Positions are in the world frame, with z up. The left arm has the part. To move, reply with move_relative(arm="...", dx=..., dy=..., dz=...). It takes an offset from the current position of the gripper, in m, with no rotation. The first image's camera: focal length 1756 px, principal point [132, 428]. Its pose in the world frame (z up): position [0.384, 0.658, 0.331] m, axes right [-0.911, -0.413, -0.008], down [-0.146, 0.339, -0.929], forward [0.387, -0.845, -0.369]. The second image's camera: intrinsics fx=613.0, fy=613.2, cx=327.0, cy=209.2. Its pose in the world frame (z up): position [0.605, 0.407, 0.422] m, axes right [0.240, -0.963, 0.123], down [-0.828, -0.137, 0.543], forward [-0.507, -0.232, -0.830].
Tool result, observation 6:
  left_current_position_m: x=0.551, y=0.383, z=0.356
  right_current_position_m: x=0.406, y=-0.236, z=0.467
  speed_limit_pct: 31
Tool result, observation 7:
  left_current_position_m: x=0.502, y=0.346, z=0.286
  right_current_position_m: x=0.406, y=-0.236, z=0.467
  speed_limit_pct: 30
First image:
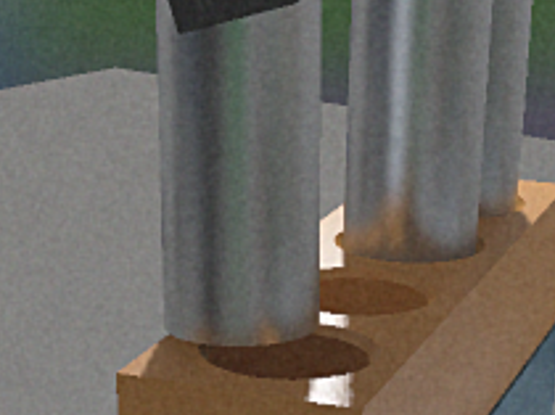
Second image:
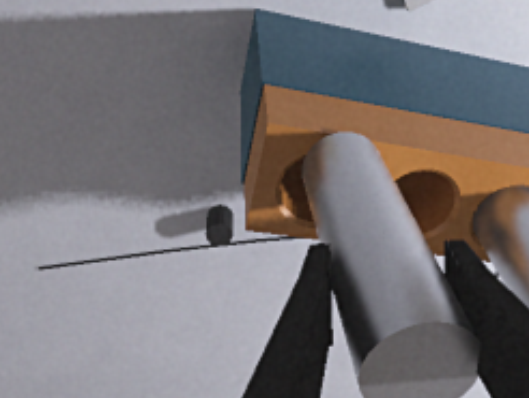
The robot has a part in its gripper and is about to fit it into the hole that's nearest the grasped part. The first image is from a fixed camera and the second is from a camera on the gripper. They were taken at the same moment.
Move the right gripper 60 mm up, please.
move_relative(arm="right", dx=0.000, dy=0.000, dz=0.060)
